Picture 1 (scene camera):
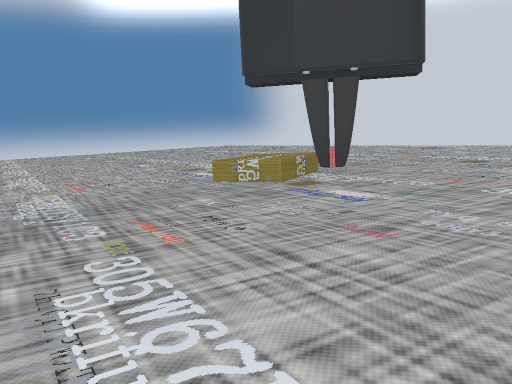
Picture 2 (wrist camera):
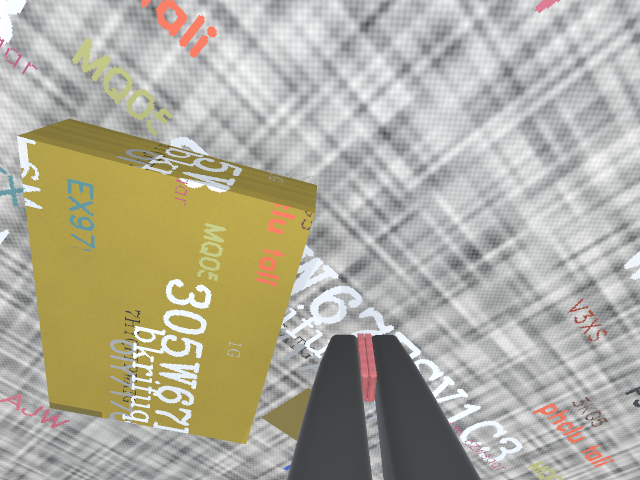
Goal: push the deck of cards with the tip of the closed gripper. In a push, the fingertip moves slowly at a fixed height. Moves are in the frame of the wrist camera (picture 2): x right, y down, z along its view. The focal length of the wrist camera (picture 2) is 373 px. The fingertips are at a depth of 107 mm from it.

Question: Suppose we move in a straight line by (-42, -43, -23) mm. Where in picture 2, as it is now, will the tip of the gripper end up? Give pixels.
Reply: (190, 182)

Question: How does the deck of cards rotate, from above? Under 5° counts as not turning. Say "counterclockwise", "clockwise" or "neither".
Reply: counterclockwise

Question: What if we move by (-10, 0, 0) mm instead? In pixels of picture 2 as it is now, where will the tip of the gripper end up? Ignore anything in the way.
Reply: (329, 345)
